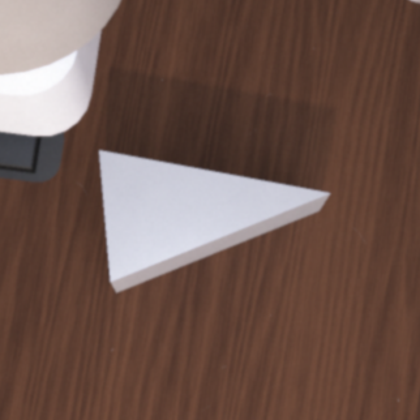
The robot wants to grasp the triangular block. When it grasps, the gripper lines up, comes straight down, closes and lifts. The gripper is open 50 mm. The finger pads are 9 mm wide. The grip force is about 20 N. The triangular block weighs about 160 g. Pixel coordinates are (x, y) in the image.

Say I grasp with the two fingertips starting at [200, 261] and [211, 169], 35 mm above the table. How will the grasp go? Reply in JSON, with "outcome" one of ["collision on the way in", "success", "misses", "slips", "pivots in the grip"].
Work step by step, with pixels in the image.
Way in: clear.
The fingers overlap it by 6 mm from their tips.
Width at the pads: 42 mm
Once gripped, the pads press on it about 15° from head-on.
Weight: about 160 g
Center of mass: [180, 216], 14 mm horizontally from the middle of where it's gripped
The pads can hold that.
Answer: {"outcome": "success"}
